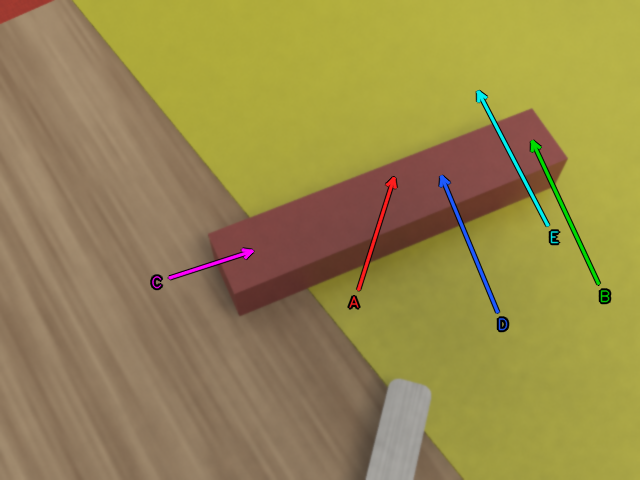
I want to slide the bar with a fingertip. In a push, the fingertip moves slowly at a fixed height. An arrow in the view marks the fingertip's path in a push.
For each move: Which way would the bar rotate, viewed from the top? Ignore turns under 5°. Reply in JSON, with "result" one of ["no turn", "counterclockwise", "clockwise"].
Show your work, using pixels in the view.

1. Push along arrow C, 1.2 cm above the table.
Center of mass: (390, 208)
Path: (169, 277) to (251, 251)
Looking along the push, its line passes 0.1 cm left of the center of mass.
That leaves almost no lever to turn it.
Answer: {"result": "no turn"}
